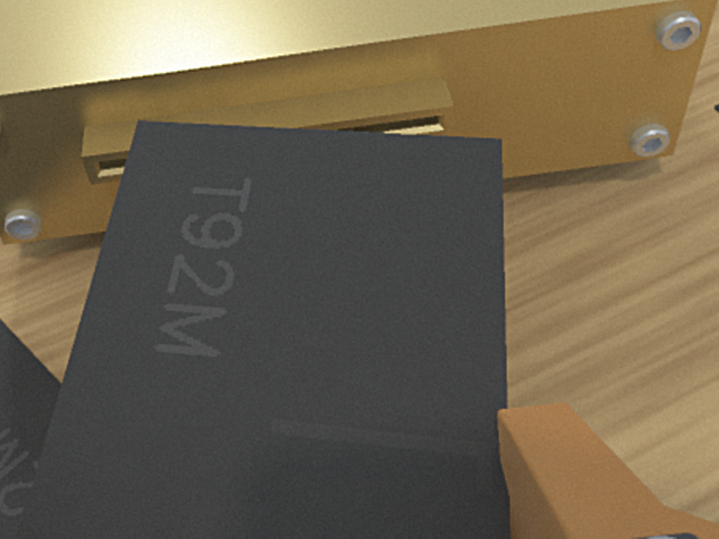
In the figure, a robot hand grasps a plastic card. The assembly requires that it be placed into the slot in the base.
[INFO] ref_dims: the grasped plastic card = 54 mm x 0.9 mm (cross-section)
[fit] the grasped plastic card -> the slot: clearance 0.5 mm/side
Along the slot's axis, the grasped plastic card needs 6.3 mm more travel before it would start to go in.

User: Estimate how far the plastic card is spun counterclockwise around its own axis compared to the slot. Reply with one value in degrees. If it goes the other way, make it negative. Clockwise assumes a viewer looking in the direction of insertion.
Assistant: -1

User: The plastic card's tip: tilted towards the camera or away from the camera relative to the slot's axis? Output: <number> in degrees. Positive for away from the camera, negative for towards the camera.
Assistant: -8

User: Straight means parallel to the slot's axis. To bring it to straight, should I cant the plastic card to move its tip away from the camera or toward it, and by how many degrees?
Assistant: Tip away from the camera, 8°

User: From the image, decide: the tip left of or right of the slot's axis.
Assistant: right

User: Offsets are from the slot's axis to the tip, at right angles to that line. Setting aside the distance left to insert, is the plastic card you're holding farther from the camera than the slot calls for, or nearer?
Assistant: Nearer

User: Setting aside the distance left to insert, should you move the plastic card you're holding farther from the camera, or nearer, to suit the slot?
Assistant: Farther

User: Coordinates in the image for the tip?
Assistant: [313, 130]

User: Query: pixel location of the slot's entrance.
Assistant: [268, 146]

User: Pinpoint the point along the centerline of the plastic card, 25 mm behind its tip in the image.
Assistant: [293, 277]

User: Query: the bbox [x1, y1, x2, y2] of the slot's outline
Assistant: [101, 118, 437, 172]

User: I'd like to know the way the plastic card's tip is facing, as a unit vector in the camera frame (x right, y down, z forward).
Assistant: [0.15, -0.79, 0.59]

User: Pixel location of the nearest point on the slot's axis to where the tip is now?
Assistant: [271, 174]

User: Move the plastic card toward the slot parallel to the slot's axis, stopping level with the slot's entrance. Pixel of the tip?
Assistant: [308, 102]

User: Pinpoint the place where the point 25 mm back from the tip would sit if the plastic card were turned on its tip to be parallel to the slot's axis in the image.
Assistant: [336, 260]
